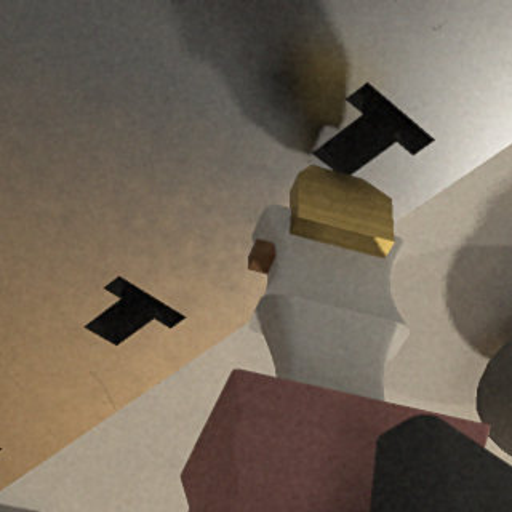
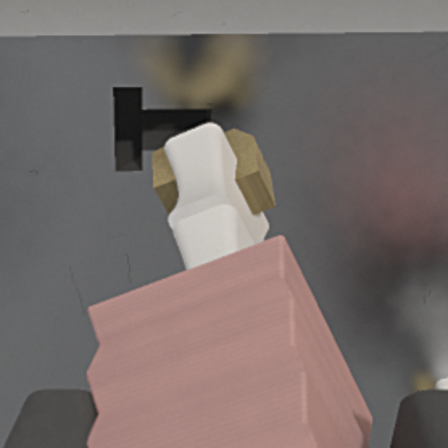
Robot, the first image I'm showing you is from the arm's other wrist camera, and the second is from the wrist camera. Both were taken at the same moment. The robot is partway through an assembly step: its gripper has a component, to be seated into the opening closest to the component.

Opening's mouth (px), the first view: (364, 139)
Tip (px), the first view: (327, 190)
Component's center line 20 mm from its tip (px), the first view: (329, 343)
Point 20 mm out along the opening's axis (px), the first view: (370, 287)
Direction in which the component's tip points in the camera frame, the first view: [0.00, -0.81, 0.59]
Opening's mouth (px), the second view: (162, 130)
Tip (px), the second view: (214, 148)
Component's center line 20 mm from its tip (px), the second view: (227, 273)
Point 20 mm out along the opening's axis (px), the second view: (168, 249)
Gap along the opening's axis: 3 mm
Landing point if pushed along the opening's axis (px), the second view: (212, 129)
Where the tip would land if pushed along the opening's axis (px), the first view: (327, 167)
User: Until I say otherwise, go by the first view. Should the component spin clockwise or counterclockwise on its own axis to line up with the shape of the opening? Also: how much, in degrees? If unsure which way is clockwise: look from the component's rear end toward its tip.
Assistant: 25° clockwise
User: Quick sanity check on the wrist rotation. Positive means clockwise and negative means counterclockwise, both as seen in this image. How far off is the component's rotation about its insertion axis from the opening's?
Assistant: -25°
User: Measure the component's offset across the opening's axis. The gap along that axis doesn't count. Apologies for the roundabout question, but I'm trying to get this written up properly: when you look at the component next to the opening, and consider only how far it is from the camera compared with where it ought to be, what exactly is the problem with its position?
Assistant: It's too far from the camera
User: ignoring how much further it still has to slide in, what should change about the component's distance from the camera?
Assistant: make it closer
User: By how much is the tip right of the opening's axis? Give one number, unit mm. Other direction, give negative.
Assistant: -4
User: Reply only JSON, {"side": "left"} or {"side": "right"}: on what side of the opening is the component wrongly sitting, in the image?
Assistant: {"side": "left"}
